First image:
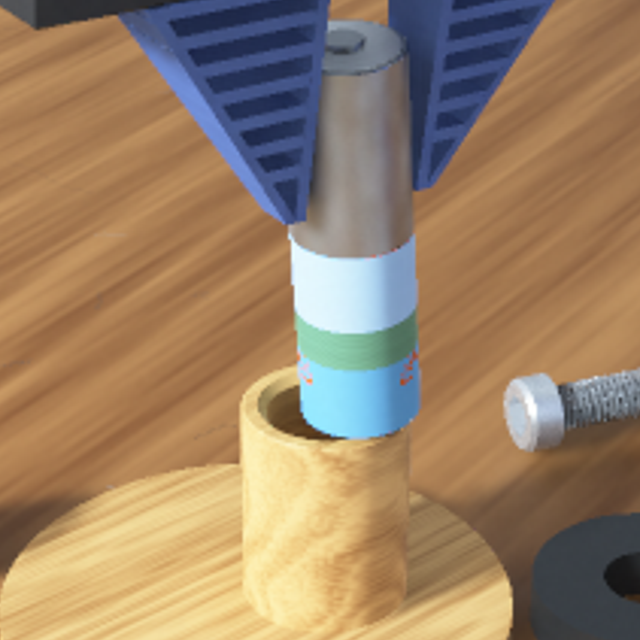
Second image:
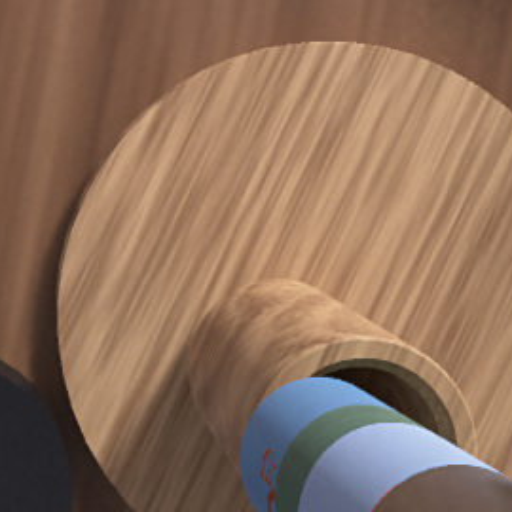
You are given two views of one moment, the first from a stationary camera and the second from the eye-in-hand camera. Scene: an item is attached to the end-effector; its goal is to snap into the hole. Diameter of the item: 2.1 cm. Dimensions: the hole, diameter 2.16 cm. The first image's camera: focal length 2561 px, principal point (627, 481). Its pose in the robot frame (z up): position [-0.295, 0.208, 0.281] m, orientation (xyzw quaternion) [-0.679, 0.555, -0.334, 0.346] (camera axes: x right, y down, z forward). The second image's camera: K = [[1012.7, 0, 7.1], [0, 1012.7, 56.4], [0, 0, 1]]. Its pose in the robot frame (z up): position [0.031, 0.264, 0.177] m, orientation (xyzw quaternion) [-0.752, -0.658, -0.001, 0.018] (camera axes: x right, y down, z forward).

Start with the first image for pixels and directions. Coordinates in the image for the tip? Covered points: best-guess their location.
(361, 406)

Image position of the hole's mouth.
(327, 404)

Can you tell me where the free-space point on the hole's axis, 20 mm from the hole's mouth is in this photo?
(327, 305)

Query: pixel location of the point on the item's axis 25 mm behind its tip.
(355, 285)

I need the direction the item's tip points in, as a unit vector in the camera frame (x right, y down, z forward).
[-0.02, 0.82, 0.57]

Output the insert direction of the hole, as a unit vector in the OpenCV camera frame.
[-0.07, 0.84, 0.54]

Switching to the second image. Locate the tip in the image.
(318, 458)

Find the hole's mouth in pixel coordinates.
(364, 453)

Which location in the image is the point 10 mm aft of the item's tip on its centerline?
(349, 485)

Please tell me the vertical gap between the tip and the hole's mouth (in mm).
0.8

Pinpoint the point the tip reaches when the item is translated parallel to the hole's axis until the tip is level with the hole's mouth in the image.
(316, 456)

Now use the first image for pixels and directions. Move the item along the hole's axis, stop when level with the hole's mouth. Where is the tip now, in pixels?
(361, 410)

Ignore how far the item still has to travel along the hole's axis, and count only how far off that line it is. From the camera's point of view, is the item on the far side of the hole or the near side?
The near side

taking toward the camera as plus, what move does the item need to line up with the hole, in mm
-2.0 mm

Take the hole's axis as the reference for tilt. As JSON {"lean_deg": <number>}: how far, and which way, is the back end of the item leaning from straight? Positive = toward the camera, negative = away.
{"lean_deg": 2.3}

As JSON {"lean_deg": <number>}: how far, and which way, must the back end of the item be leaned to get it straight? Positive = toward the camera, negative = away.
{"lean_deg": -2.3}

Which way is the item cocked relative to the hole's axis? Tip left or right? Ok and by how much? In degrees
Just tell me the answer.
3.2° right

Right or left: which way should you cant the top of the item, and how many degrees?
Right, 3.2 degrees

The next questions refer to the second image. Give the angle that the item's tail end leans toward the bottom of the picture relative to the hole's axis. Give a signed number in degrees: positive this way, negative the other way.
-3.3

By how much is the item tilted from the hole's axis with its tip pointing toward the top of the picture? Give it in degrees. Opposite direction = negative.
-3.3
